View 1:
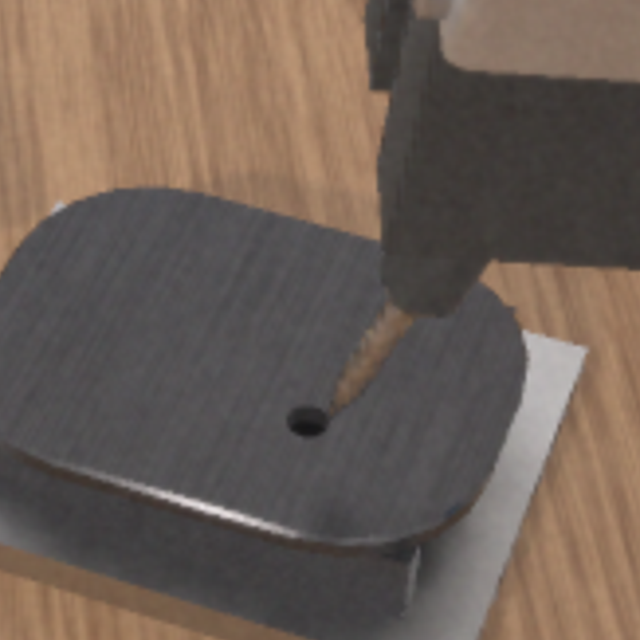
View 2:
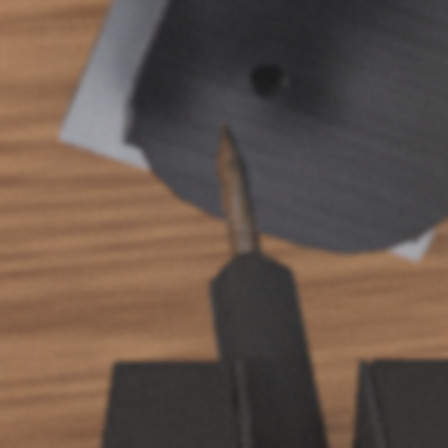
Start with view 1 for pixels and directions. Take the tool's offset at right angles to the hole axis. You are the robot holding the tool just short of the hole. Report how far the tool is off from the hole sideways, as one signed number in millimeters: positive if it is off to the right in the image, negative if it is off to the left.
+1.7 mm
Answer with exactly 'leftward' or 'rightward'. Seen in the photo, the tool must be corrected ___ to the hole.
leftward
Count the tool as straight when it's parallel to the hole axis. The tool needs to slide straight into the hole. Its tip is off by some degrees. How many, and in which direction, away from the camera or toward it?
9 degrees, toward the camera.
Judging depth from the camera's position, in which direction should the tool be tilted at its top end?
Toward the camera's position
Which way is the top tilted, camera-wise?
Away from the camera.
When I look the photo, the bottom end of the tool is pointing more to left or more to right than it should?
left
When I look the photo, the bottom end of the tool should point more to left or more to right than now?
right
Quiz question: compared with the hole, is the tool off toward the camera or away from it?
Toward it
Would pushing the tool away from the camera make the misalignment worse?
No
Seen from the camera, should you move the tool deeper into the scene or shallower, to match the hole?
Deeper
